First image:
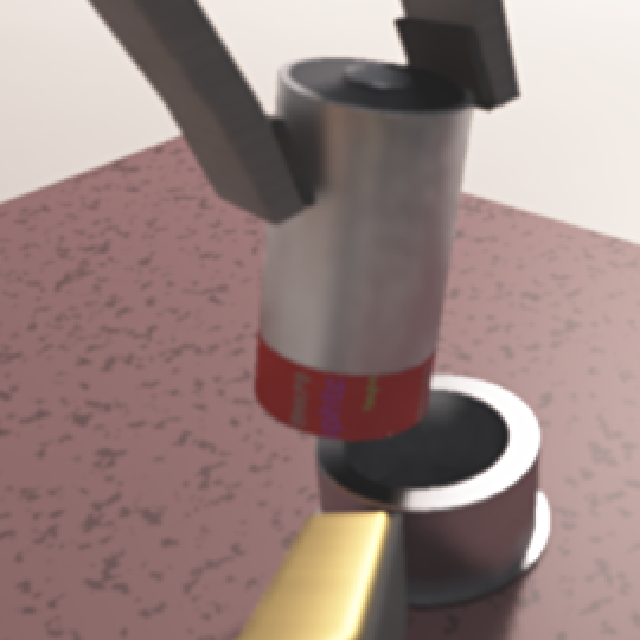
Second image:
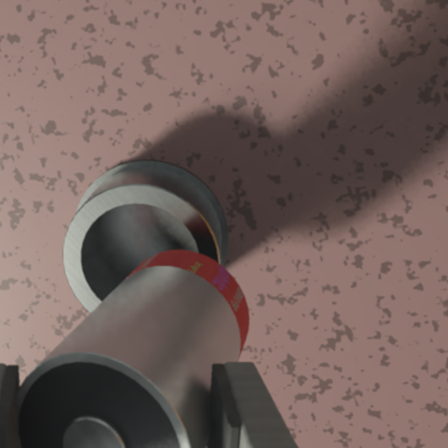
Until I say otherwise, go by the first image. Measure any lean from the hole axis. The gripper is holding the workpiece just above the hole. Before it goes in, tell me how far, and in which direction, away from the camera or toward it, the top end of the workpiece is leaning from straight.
3 degrees, away from the camera

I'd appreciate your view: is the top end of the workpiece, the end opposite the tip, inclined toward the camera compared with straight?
No

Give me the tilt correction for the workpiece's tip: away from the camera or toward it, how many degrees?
Away from the camera, 3°

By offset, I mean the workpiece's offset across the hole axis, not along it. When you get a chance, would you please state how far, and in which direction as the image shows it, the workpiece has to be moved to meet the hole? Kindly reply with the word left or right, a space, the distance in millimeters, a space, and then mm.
right 15.9 mm

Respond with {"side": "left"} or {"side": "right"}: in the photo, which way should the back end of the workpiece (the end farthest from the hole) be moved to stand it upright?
{"side": "left"}

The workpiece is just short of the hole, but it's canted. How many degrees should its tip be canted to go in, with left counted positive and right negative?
-10°
